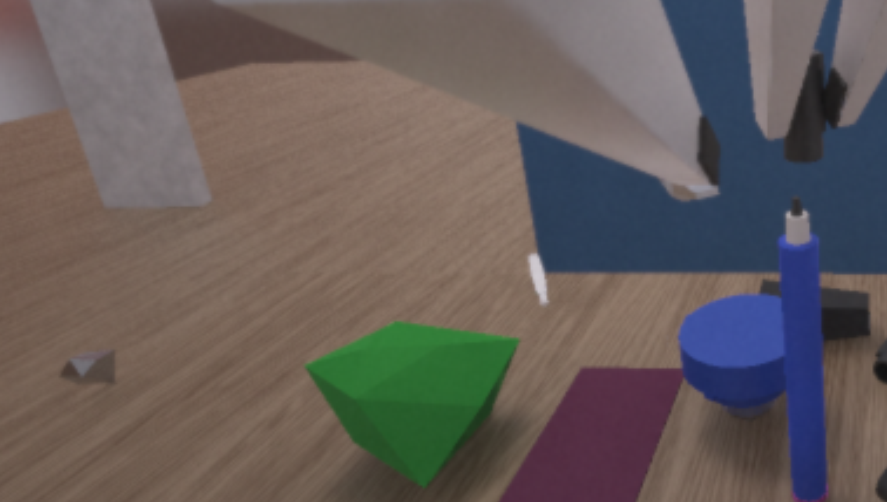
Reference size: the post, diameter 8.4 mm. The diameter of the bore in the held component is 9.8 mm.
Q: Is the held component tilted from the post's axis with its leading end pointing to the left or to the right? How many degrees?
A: 0.0°

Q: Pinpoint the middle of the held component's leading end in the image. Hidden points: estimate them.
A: [803, 156]

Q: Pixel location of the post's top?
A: [796, 197]

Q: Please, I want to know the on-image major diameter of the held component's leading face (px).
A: 39

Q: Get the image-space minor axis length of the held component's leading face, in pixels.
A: 13

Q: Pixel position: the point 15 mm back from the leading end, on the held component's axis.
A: [802, 113]

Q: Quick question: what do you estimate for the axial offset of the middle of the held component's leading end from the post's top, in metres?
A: 0.0134

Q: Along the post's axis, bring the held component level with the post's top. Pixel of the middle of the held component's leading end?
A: [805, 194]

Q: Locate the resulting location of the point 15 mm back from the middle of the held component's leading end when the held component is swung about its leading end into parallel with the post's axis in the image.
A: [802, 113]
